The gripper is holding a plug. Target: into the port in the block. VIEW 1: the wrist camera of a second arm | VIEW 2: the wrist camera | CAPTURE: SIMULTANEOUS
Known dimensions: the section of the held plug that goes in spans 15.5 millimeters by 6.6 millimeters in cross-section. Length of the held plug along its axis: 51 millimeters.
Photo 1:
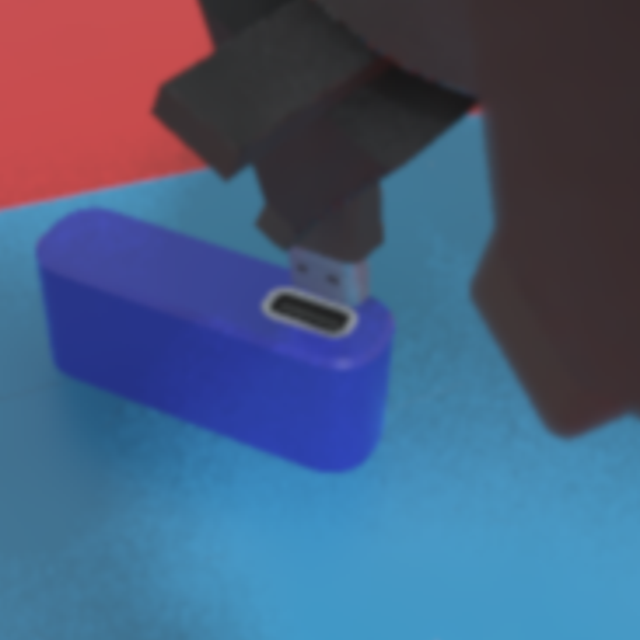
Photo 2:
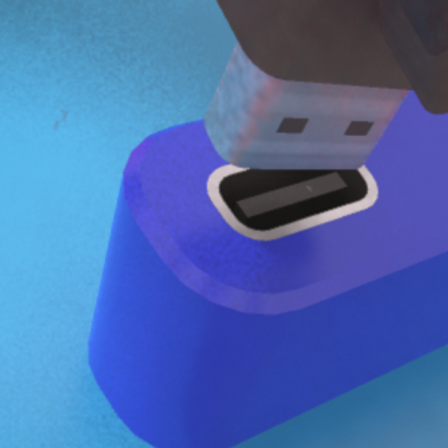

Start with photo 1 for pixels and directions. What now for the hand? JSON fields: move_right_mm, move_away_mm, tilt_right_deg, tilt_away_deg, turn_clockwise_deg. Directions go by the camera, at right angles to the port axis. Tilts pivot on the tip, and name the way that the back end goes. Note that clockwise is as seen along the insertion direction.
{"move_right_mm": -3.7, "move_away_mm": 1.4, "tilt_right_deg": 7, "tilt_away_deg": -3, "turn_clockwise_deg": -11}
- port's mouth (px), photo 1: [309, 312]
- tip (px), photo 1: [330, 287]
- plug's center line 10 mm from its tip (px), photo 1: [326, 243]
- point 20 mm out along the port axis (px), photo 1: [313, 228]
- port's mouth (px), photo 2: [296, 188]
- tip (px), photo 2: [287, 143]
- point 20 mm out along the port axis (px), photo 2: [368, 23]
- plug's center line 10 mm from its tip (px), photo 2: [334, 54]
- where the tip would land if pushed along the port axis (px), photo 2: [264, 199]
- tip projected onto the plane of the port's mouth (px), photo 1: [328, 318]
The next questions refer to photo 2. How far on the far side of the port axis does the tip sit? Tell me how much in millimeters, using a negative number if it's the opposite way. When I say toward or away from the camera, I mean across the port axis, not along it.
-3.1
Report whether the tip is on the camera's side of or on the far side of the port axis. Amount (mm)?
camera's side, 3.1 mm
